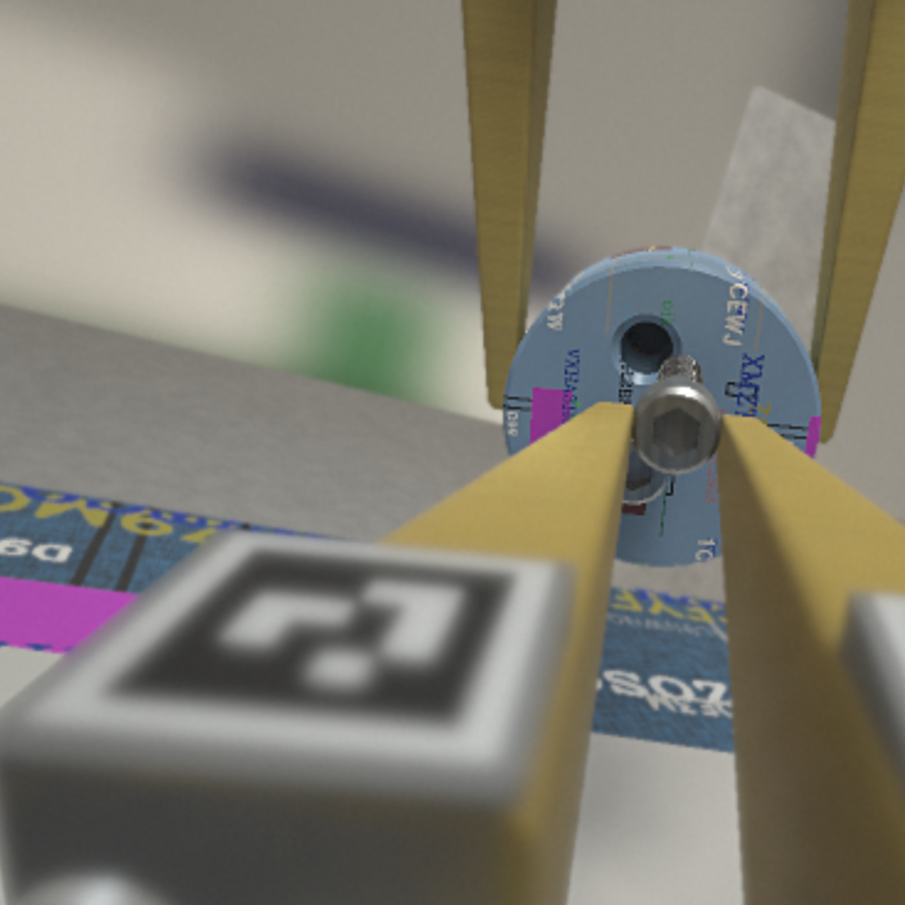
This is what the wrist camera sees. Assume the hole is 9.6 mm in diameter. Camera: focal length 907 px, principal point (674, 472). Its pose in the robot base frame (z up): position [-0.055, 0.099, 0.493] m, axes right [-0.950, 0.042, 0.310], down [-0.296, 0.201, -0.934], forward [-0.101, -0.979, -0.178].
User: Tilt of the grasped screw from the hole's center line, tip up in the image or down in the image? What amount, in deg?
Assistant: down, 2°
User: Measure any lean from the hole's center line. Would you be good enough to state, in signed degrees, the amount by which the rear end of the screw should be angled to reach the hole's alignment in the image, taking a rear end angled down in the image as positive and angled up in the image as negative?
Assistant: +2°
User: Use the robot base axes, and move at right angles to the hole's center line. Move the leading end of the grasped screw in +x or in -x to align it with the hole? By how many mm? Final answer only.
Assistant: +x, 7.1 mm
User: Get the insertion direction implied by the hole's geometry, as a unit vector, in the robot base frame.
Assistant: [0.00, -0.99, 0.14]
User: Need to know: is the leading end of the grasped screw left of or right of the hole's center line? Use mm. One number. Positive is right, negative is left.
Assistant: 6.0
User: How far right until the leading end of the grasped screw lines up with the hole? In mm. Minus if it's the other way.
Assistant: -6.0
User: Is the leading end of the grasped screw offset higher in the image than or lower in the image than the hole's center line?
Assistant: lower
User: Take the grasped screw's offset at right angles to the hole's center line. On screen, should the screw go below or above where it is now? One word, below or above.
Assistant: above
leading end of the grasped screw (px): (680, 376)
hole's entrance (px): (646, 350)
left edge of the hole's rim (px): (619, 350)
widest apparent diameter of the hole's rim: 54 px
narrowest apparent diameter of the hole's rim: 53 px
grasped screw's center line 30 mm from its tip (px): (677, 415)
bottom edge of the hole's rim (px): (646, 376)
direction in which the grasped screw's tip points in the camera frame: [0.02, -0.29, 0.96]
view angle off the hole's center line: 12°
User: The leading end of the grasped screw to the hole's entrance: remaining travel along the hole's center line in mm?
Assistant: Unclear from nearly end-on: about 0 to 11 mm. A look from the side would help.
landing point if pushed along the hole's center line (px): (680, 375)
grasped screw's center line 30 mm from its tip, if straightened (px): (680, 422)
